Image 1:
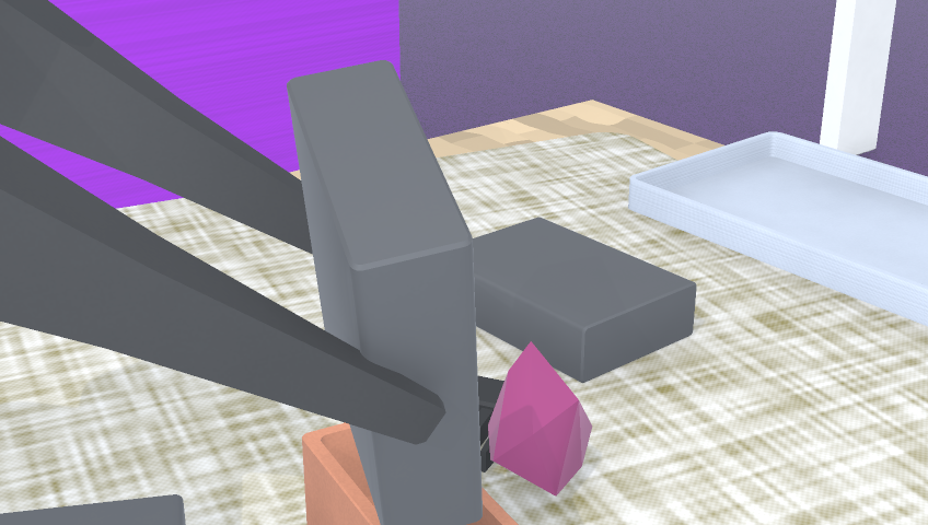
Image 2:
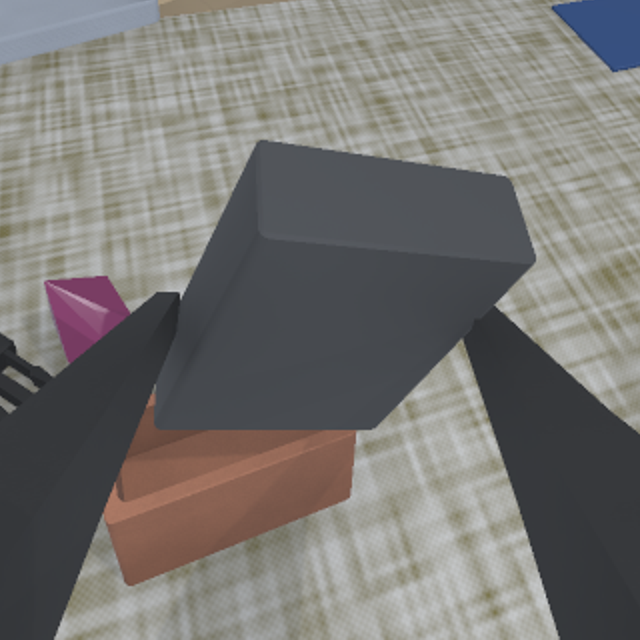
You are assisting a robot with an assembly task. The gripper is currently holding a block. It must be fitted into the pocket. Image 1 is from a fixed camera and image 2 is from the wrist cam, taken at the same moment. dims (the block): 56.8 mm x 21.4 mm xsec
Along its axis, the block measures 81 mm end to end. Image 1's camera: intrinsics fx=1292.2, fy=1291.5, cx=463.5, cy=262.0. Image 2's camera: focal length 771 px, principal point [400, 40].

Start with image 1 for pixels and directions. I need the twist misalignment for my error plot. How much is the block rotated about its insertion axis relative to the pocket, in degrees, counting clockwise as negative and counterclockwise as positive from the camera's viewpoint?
-12°

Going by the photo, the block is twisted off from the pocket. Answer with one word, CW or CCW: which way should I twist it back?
CCW

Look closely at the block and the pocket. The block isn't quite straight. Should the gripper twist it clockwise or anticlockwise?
anticlockwise

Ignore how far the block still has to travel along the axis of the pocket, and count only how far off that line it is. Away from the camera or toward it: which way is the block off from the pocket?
toward

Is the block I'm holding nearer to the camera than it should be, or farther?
It's nearer than it should be.

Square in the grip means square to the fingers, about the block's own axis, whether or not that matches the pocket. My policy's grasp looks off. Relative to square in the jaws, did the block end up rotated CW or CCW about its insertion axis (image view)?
CCW

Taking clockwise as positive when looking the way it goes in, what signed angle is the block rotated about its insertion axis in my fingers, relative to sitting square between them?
-7°

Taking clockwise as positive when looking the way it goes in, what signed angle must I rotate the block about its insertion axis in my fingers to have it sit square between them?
7°

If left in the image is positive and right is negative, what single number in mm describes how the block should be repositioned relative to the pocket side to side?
-1.2 mm

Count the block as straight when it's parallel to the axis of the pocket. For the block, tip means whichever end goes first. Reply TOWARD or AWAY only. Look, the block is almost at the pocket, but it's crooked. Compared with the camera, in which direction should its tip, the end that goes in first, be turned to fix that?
TOWARD

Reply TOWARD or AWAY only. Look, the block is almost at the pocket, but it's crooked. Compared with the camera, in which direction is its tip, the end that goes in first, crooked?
AWAY

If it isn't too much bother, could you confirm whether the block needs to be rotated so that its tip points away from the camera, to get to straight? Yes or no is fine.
No

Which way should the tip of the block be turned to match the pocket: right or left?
Left

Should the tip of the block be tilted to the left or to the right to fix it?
The tip should be tilted to the left.

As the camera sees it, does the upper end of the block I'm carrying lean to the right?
No
